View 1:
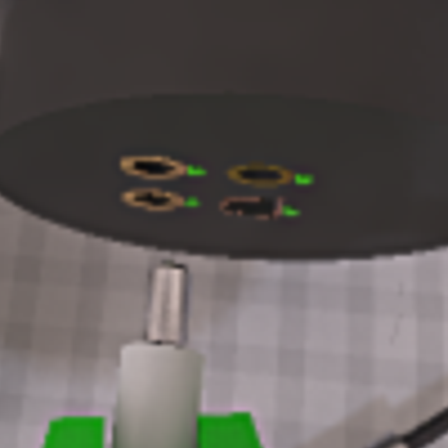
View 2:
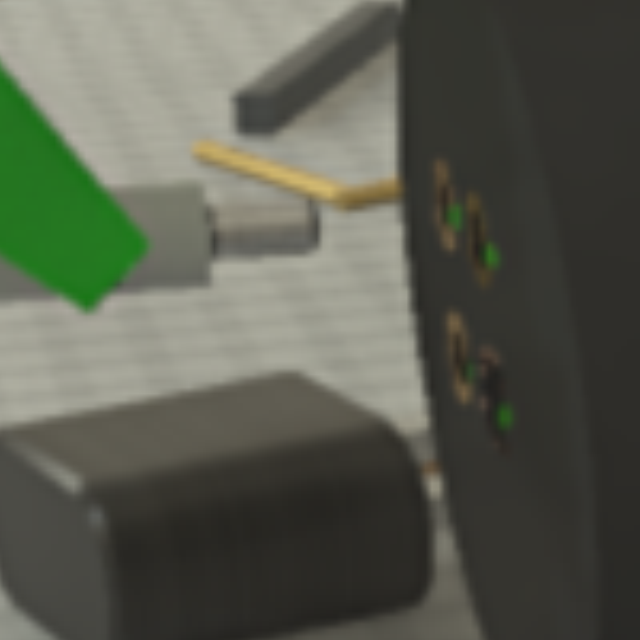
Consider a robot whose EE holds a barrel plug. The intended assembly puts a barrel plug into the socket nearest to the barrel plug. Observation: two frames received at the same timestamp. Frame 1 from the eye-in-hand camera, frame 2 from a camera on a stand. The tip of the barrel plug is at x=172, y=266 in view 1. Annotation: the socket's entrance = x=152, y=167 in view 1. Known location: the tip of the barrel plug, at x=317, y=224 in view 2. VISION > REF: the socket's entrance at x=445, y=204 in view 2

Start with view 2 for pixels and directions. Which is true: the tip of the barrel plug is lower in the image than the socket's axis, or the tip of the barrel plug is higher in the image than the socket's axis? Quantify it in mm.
0.6 mm lower
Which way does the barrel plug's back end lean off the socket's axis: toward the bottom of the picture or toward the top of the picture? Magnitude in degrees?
1.9° up
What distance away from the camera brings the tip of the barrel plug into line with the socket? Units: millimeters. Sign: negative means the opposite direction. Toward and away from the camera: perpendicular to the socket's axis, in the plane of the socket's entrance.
3.6
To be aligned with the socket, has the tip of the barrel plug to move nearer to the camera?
No
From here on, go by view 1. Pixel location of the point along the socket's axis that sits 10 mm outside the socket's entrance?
x=147, y=239
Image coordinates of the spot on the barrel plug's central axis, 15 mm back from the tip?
x=160, y=385
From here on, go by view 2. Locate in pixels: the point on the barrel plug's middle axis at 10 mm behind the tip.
x=215, y=232
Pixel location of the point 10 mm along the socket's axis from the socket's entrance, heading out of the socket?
x=344, y=215
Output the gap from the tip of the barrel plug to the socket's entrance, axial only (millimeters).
13.4
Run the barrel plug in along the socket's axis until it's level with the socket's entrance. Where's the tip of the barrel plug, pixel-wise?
x=452, y=210
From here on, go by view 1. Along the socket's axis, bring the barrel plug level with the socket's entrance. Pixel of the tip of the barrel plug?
x=179, y=168
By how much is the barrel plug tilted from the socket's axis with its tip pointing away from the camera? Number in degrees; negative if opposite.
1.4
